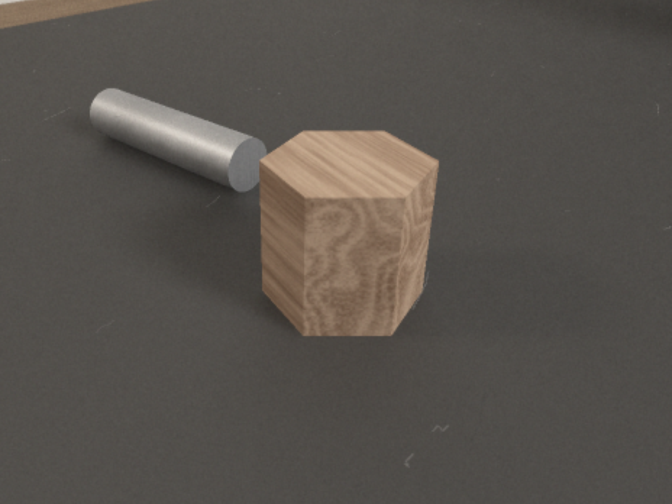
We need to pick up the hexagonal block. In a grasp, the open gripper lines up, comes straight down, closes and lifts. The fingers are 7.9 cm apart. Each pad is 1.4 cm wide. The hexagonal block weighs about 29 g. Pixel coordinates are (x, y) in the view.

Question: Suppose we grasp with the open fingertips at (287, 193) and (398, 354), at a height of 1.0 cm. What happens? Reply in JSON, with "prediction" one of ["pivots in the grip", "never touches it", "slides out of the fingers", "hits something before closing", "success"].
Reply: {"prediction": "success"}
